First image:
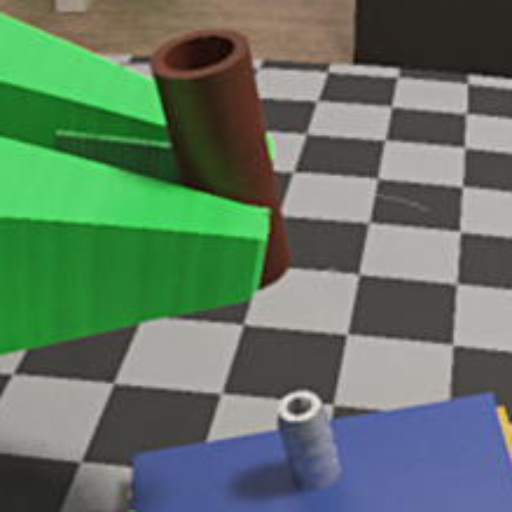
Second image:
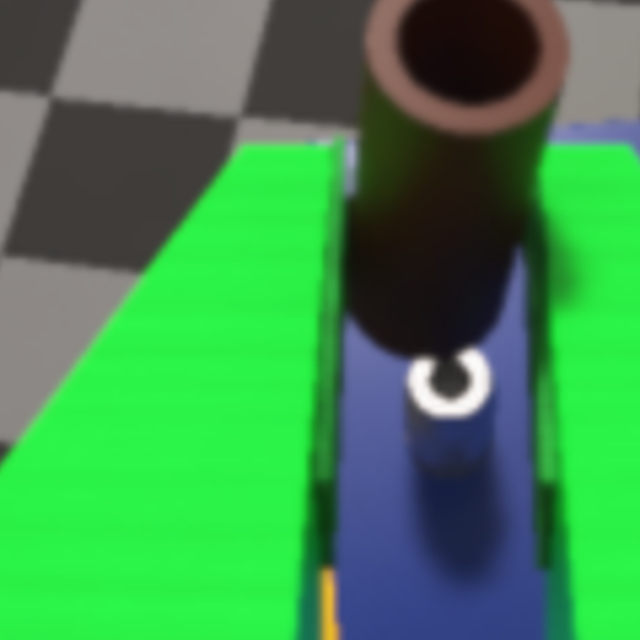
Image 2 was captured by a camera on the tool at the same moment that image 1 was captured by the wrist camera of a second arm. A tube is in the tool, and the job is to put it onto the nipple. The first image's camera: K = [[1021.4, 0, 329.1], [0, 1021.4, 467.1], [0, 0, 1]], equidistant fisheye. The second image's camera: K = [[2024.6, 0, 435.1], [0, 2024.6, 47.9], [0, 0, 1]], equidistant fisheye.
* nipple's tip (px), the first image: (299, 406)
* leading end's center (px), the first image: (248, 266)
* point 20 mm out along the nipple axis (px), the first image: (272, 296)
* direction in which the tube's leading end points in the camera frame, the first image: [0.12, 0.62, 0.78]
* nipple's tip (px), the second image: (450, 379)
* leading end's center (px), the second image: (424, 289)
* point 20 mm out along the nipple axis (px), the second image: (451, 279)
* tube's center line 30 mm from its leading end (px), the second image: (465, 60)
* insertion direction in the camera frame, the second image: [0.00, 0.50, 0.86]
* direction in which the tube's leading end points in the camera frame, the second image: [-0.08, 0.53, 0.84]
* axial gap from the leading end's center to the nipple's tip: 24.0 mm
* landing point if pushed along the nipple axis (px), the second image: (425, 408)
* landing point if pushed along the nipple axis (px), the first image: (282, 399)

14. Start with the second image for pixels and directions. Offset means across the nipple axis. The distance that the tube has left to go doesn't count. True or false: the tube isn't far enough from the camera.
True

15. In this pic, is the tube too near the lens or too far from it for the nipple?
Too near

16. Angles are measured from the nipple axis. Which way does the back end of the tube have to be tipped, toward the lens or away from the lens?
Toward the lens

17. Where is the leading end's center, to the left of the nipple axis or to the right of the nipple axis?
left
